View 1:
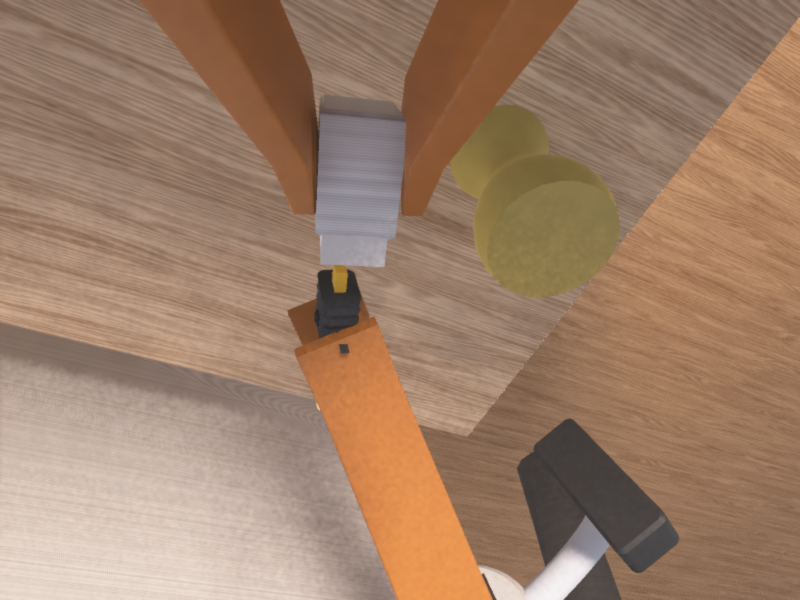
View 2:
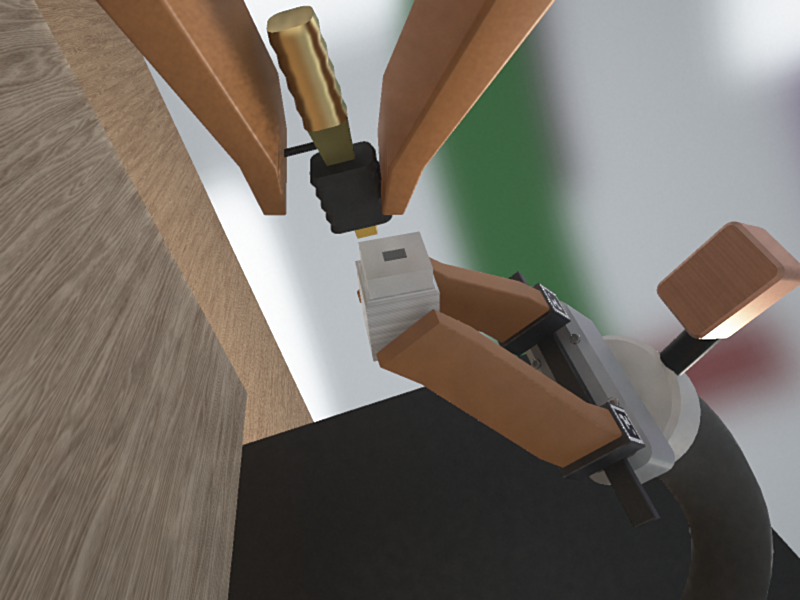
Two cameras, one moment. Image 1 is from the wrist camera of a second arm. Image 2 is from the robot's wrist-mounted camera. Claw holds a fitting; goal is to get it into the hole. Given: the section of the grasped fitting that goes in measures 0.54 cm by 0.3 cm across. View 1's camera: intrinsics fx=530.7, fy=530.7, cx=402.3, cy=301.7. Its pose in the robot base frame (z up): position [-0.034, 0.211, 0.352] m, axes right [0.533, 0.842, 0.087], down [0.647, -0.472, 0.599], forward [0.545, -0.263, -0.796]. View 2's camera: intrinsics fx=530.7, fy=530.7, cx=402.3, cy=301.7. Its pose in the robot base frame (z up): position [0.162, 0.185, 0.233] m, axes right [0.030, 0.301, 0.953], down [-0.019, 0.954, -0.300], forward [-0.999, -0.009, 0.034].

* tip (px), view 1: (340, 267)
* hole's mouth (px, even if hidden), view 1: (350, 250)
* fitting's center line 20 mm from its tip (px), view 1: (335, 324)
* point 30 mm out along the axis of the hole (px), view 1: (342, 351)
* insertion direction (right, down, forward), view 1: [0.12, -0.87, -0.48]
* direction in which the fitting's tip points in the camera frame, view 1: [0.14, -0.77, -0.62]
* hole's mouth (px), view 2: (394, 254)
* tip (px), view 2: (367, 232)
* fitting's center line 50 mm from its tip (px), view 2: (296, 36)
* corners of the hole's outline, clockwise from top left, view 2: (381, 252), (404, 248), (407, 257), (384, 261)
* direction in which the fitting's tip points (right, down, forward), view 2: [0.21, 0.62, 0.76]
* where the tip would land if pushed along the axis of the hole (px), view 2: (370, 254)
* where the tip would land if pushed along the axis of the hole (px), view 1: (342, 240)

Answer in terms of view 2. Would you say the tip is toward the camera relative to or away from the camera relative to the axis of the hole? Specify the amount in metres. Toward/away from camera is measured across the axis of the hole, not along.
away, 0.0010 m

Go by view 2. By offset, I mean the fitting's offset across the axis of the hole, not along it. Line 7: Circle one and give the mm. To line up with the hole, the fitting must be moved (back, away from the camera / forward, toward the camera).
Forward, toward the camera, 1.0 mm

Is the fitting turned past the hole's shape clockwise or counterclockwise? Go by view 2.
clockwise

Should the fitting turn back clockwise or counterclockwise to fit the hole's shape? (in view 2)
counterclockwise

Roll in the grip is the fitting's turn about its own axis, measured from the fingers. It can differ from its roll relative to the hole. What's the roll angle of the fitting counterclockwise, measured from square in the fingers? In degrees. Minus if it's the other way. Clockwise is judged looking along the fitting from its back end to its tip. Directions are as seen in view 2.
0

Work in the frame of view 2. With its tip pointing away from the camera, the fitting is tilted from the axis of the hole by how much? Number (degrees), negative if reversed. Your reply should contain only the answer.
1

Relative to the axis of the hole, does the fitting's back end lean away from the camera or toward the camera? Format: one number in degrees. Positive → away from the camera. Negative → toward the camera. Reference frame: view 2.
-1

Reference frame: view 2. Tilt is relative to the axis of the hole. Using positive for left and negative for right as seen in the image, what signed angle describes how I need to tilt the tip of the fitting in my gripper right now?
10°

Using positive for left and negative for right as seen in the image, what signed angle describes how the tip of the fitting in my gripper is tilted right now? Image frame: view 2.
-10°
